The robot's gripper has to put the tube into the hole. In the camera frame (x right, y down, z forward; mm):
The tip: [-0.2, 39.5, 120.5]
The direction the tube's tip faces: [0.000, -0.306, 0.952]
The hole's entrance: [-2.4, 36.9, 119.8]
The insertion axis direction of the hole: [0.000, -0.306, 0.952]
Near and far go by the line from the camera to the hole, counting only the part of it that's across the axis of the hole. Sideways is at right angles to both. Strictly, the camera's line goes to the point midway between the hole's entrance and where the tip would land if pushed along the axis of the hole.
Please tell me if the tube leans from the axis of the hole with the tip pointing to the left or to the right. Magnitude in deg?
0°
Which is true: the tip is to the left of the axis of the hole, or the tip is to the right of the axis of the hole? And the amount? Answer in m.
0.0023 m right
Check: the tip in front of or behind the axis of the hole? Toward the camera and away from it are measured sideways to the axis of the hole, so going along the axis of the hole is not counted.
behind
